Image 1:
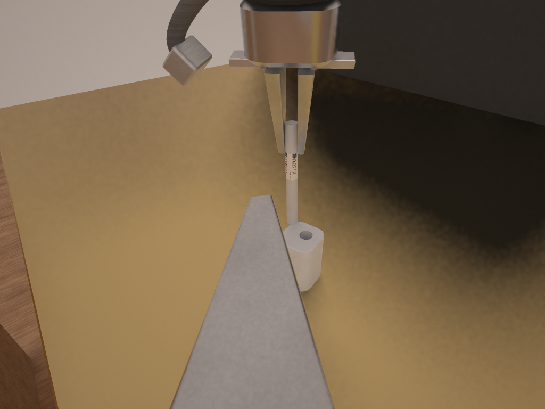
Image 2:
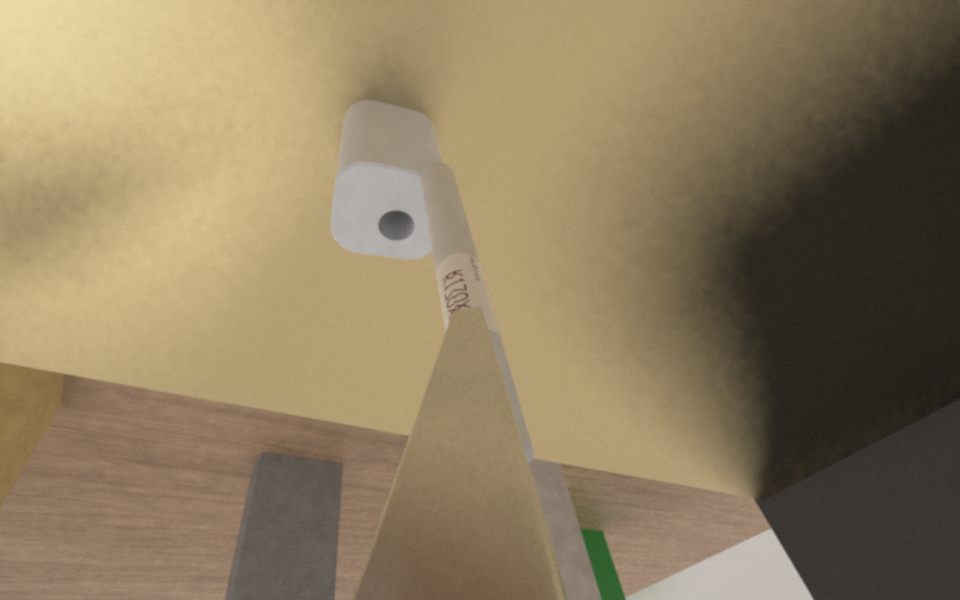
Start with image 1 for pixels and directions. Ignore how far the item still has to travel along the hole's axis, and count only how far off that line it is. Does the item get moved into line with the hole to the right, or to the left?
right
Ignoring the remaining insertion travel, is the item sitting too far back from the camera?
Yes.
